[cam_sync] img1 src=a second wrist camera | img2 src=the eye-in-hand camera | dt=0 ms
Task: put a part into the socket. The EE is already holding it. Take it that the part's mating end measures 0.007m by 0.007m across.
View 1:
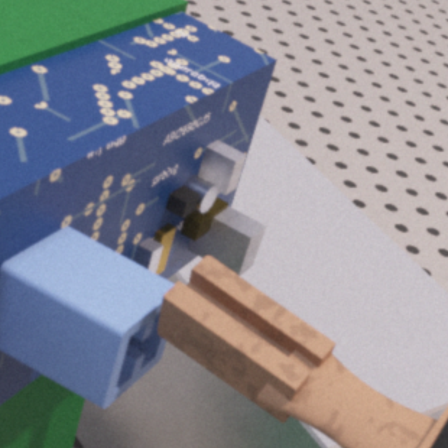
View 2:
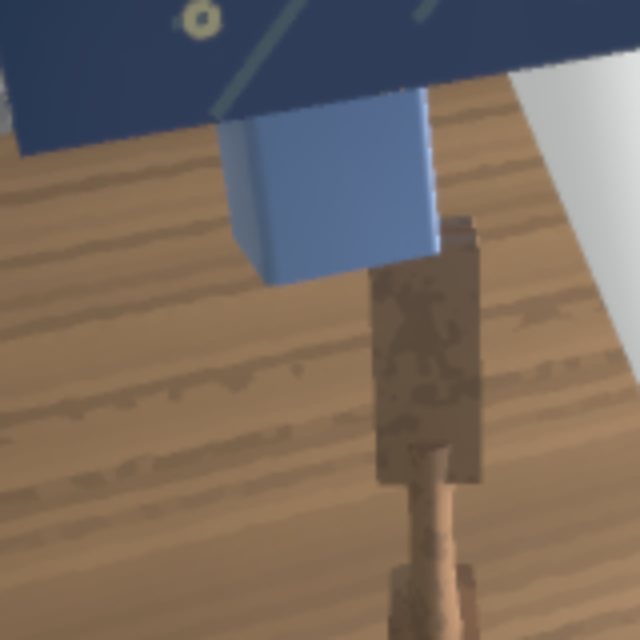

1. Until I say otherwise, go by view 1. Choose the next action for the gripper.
Tilt the part's back end 6° toward the top of the picture, pivoting on its tip. Turn it 18° clockwise, as seen from its back end. Shift the part 7 mm toward the bottom of the picture and 2 mm further from the camera. Then guide it straight in.
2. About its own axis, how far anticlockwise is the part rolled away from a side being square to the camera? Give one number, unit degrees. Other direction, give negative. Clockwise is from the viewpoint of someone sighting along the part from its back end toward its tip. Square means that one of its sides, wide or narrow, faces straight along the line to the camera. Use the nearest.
-31
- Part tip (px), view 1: (181, 293)
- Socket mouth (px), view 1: (143, 347)
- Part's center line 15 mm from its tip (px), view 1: (298, 375)
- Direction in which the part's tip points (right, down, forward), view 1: [-0.83, -0.54, 0.13]
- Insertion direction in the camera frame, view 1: [-0.88, -0.45, 0.12]
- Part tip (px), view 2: (423, 230)
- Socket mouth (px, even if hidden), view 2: (333, 242)
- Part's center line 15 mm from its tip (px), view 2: (428, 443)
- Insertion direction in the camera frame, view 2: [-0.09, -0.91, -0.39]
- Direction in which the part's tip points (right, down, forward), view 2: [-0.03, -0.95, -0.32]
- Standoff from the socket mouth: 1 mm
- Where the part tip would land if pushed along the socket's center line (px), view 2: (421, 211)
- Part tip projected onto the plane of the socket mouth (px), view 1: (171, 287)
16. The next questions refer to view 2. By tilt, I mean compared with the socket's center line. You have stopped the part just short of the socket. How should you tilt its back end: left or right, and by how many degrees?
Right, 4°
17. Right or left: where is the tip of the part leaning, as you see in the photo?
right
